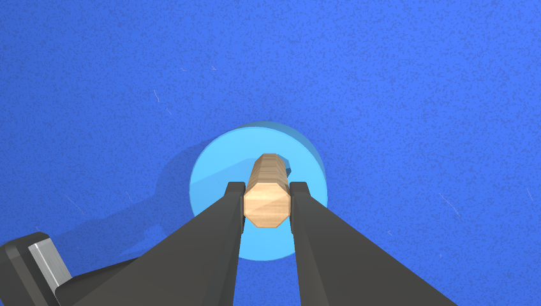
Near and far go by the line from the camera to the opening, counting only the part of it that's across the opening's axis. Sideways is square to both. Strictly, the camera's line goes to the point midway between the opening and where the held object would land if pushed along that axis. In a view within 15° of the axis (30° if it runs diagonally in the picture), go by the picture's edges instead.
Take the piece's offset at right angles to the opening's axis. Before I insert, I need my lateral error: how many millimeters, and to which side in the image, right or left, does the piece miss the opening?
4.0 mm, left
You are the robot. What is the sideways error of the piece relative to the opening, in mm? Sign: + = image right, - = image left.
-4.0 mm
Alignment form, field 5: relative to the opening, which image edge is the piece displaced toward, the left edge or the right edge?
Left edge
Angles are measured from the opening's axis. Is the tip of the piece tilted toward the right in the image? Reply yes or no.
no
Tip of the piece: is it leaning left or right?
Left.
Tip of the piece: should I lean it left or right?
Right.
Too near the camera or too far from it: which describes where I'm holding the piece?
Too near the camera.
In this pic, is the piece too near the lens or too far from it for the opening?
Too near
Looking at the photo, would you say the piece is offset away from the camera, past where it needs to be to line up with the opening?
No
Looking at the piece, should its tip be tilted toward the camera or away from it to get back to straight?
toward
